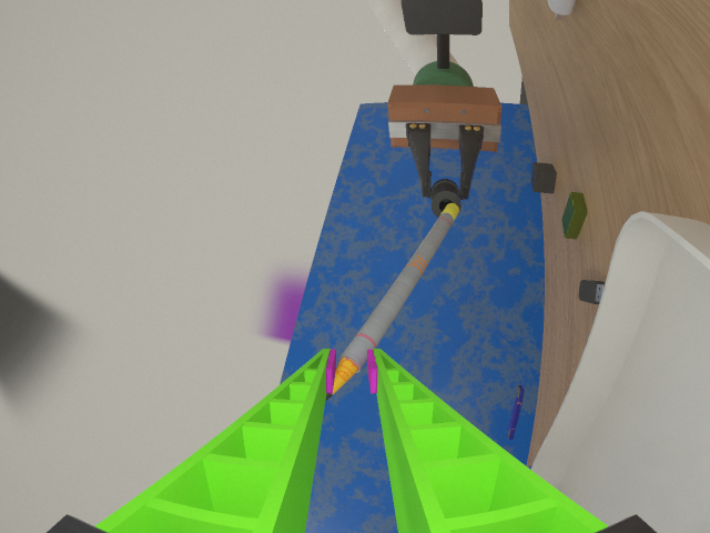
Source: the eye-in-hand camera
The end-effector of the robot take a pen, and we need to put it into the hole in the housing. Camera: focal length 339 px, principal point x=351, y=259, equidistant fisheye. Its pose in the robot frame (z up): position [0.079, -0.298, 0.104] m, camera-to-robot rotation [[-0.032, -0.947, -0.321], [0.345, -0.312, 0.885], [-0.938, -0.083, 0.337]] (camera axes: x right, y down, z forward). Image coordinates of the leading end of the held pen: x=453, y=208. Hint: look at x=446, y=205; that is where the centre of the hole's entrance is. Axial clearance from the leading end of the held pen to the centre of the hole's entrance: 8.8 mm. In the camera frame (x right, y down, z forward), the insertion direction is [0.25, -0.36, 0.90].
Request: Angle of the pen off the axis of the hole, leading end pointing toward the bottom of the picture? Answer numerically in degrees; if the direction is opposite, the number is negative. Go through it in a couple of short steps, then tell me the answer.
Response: Leading end at x=453, y=208
50 mm back along its center line: x=425, y=253
If it were straight, that would be at x=456, y=233
The difference has a component of 24.8 px toward the bottom of the picture
At about 2.08 px/mm, that's 24.8 / 2.08 = 11.9 mm
Its tail end leans asin(11.9 / 50) = 14° that way, so its leading end points toward the top of the picture
Answer: -14
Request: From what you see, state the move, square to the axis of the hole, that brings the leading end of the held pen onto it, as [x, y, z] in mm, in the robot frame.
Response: [-0.3, -0.4, 3.8]
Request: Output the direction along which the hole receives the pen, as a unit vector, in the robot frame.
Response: [0.04, 0.99, 0.10]
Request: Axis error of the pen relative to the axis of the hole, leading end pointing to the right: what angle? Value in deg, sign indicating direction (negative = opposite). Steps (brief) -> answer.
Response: Leading end at x=453, y=208
50 mm back along its center line: x=425, y=253
If it were straight, that would be at x=456, y=233
The difference has a component of 29.6 px to the left
At about 2.17 px/mm, that's 29.6 / 2.17 = 13.6 mm
Its tail end leans asin(13.6 / 50) = 16° that way, so its leading end points to the right
Answer: 16
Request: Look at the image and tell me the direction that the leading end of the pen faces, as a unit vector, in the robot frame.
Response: [0.27, 0.95, -0.19]
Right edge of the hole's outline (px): x=453, y=206
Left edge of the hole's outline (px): x=439, y=205
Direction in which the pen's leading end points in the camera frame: [0.50, -0.53, 0.69]
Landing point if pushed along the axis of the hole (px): x=452, y=205
